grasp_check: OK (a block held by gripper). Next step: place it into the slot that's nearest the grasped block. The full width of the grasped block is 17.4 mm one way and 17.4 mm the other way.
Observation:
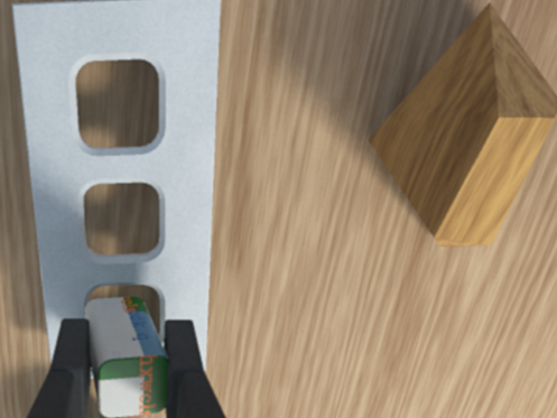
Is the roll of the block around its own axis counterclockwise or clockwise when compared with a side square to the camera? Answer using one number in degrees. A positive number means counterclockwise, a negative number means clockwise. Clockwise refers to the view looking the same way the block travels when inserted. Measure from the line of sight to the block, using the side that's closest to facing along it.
-15
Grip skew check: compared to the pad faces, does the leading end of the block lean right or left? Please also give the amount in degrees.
10° left
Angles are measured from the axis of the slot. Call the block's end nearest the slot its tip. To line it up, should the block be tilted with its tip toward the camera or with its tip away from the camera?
Tilt it 2° with its tip away from the camera.
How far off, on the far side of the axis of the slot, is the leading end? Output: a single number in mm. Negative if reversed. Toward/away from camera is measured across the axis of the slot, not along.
1
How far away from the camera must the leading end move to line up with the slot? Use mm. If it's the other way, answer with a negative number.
-1
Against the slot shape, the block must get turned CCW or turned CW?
CCW
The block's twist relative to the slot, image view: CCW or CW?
CW
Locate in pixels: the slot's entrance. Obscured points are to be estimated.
(125, 319)
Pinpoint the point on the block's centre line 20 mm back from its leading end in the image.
(126, 360)
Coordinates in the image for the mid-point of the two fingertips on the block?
(126, 350)
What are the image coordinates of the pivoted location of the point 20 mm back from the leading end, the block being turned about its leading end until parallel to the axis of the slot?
(113, 358)
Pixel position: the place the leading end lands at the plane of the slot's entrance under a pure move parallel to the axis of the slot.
(115, 320)
